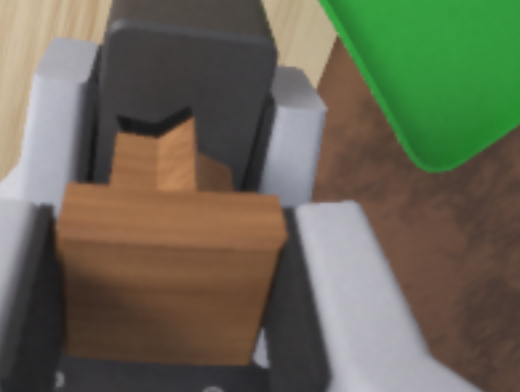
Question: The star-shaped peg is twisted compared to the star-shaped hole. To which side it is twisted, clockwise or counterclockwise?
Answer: Counterclockwise
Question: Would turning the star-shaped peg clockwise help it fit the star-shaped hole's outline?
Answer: Yes.
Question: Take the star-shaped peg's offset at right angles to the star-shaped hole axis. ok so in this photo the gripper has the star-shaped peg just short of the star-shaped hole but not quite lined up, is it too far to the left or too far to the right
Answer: too far to the right
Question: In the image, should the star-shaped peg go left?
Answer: Yes
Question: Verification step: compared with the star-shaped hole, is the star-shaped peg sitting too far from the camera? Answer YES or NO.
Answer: NO
